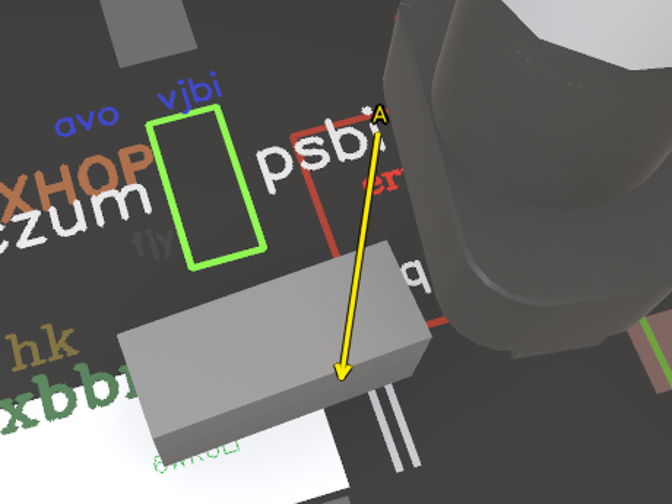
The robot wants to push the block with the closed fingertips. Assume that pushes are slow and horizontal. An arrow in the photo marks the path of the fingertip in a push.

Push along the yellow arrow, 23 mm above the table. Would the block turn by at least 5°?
Yes.
